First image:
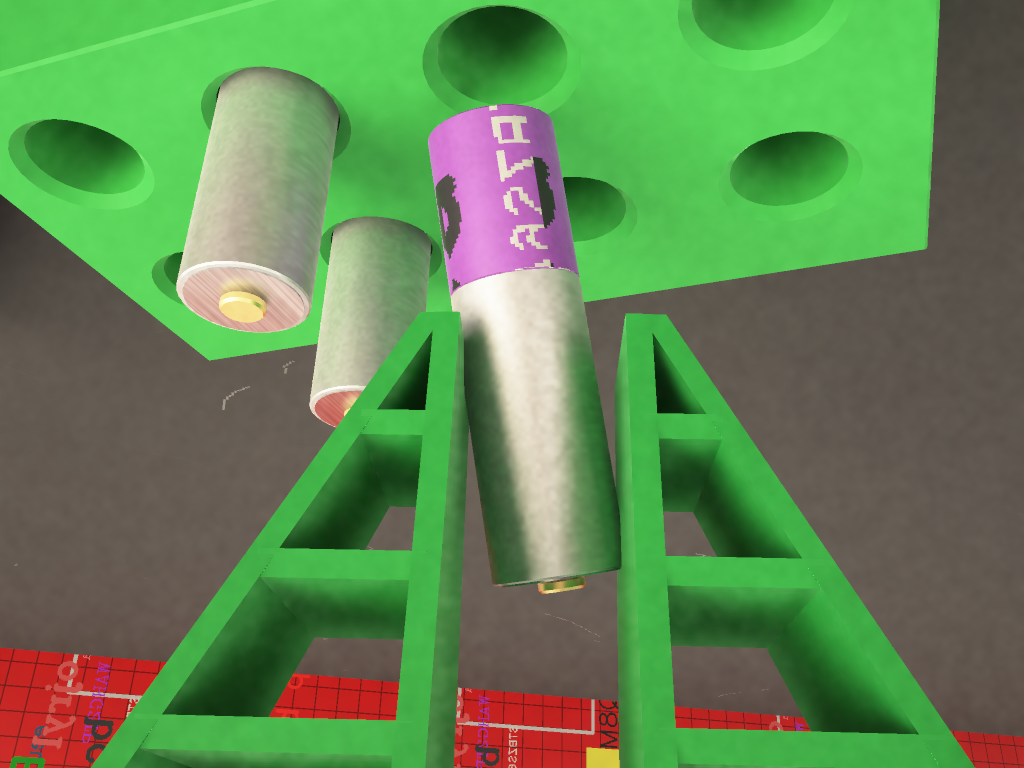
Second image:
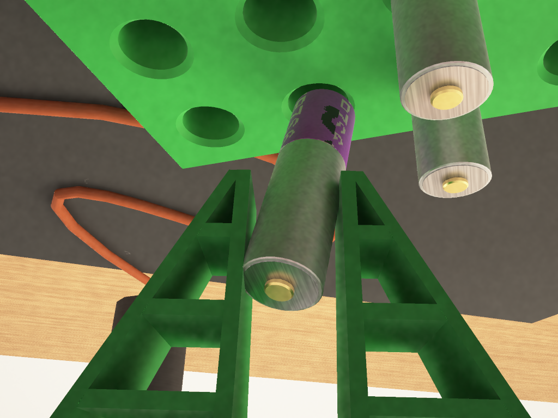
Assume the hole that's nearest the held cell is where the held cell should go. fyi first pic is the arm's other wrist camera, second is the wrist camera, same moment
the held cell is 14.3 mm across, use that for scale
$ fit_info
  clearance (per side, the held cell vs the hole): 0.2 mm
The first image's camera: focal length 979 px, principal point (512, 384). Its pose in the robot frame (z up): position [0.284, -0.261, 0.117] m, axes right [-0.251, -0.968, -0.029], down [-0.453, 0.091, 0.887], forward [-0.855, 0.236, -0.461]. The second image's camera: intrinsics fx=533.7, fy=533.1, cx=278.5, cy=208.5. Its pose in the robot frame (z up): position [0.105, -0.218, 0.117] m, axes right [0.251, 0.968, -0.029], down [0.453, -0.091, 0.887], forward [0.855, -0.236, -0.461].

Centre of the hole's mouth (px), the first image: (501, 68)
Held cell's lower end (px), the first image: (490, 131)
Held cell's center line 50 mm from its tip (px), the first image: (560, 577)
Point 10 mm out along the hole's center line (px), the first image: (498, 137)
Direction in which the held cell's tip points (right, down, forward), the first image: [-0.15, -0.97, 0.17]
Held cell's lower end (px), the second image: (324, 115)
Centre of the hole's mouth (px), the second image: (318, 107)
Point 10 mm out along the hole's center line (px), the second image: (318, 141)
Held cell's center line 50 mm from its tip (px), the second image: (279, 286)
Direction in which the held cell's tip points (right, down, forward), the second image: [0.21, -0.69, 0.69]
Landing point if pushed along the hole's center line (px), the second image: (324, 96)
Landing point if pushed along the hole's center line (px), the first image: (492, 95)
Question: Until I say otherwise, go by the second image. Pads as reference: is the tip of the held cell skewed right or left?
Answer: Right
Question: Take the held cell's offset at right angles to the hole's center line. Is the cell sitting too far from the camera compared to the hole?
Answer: No
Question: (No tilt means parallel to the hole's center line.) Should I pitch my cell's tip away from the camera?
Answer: No.
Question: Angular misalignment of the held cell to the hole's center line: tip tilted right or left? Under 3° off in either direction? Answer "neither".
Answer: Right
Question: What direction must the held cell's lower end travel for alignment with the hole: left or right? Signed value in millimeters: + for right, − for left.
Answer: -1.5
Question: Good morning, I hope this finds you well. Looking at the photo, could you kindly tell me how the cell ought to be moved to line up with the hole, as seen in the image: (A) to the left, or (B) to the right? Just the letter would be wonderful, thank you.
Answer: A
